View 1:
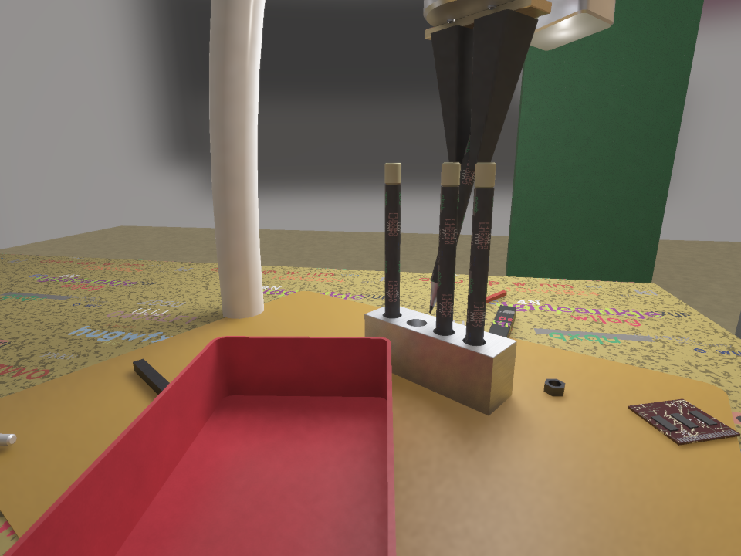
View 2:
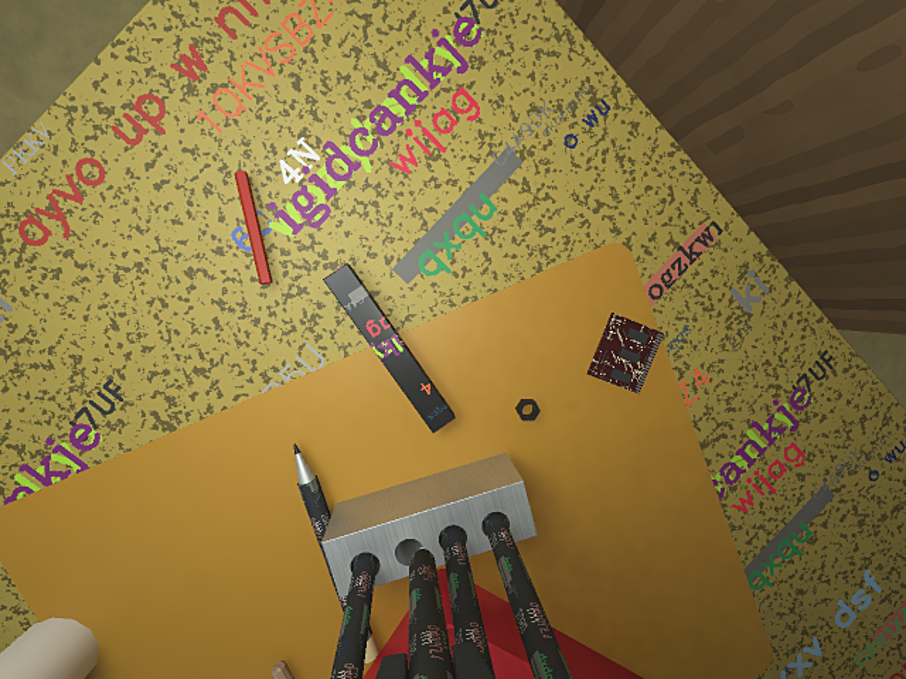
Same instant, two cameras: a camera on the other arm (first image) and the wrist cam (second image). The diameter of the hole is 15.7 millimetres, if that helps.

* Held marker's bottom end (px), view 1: (429,313)
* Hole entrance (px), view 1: (416,322)
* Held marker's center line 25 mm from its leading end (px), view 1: (438,281)
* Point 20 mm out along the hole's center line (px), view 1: (417,297)
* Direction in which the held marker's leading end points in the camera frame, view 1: [-0.24, 0.96, 0.12]
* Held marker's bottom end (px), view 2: (420,547)
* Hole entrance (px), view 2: (409,552)
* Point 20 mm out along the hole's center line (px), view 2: (409,577)
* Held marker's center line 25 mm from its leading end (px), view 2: (422,563)
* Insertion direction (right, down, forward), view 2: [-0.10, -0.10, 0.99]
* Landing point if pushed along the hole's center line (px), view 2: (420,538)
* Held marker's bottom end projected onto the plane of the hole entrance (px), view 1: (429,323)

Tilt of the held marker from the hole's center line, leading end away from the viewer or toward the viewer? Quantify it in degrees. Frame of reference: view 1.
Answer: 11 degrees toward

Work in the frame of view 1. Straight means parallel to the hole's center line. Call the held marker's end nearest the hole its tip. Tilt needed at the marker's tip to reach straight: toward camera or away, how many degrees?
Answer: Away, 11°

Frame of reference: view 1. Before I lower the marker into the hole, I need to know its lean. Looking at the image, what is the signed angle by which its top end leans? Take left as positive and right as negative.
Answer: -13°

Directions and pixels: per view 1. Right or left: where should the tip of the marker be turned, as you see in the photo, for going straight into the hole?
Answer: right

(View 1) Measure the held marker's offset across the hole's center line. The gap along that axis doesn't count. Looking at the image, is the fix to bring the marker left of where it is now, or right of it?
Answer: The fix is to bring it left.

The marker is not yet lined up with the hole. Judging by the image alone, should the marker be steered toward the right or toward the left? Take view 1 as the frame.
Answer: Toward the left
